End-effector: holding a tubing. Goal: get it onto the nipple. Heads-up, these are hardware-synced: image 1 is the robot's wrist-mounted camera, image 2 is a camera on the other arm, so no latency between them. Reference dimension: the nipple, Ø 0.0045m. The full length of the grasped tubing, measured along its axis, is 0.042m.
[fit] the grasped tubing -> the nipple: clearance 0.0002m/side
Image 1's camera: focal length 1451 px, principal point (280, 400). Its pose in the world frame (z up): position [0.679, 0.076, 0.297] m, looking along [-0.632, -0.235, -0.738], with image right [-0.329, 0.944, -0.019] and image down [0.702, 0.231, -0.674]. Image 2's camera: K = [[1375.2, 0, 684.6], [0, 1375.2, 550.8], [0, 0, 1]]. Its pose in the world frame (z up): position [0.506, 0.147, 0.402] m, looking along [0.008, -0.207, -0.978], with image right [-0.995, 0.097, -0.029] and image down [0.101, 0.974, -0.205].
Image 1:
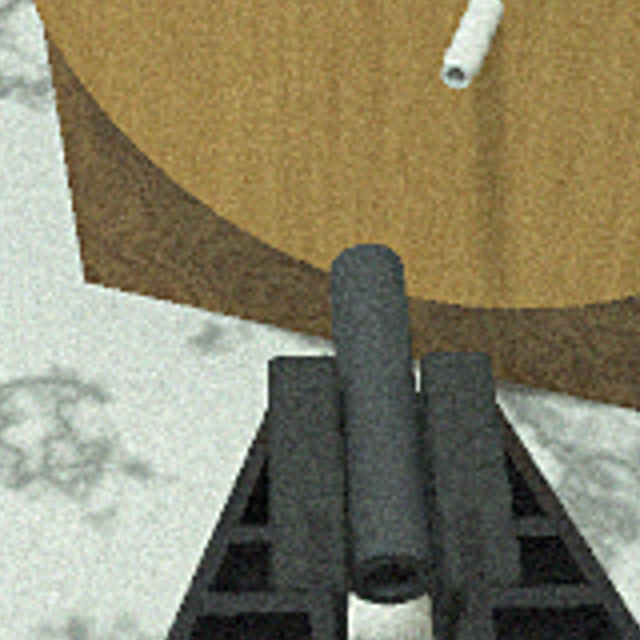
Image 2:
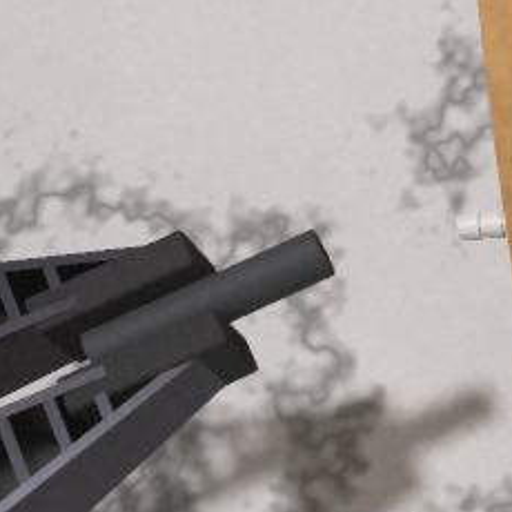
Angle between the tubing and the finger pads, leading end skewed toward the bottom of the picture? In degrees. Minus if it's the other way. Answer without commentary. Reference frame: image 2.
0
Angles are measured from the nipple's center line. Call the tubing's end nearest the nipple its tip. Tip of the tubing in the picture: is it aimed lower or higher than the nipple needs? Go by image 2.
higher
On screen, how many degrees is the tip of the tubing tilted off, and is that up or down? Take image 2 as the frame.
18°, up
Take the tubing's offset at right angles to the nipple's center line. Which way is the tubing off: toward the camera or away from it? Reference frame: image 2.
Away from the camera, 10 mm.
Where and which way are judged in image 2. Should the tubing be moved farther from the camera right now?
No
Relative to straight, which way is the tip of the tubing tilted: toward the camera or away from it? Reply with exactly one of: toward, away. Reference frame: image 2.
away
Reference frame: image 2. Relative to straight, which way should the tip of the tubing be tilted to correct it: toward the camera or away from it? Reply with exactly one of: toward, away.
toward
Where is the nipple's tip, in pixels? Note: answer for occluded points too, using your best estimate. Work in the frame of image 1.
(456, 76)
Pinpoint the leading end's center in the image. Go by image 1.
(366, 269)
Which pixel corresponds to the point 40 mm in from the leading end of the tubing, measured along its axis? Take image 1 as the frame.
(389, 563)
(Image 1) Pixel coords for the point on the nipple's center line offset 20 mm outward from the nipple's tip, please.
(409, 180)
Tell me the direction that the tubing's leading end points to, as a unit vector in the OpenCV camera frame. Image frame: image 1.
[-0.01, -0.74, 0.67]
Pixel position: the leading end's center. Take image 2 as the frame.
(324, 251)
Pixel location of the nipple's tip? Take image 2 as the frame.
(459, 228)
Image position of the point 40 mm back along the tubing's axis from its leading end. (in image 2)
(105, 351)
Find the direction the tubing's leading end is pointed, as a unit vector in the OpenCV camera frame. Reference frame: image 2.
[0.90, -0.43, 0.06]
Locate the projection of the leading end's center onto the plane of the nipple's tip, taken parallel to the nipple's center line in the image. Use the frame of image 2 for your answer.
(469, 236)
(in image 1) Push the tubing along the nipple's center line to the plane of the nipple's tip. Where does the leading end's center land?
(425, 139)
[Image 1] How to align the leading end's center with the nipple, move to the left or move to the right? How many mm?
0 mm
